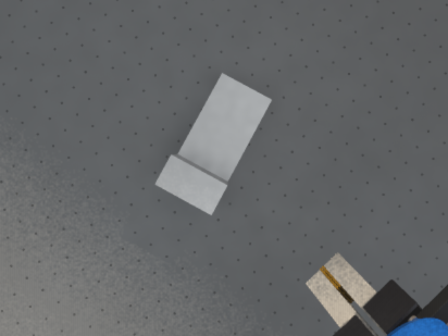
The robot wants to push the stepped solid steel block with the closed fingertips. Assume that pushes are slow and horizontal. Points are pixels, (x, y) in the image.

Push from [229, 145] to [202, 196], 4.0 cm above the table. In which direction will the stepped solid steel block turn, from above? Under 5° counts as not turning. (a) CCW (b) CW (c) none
b
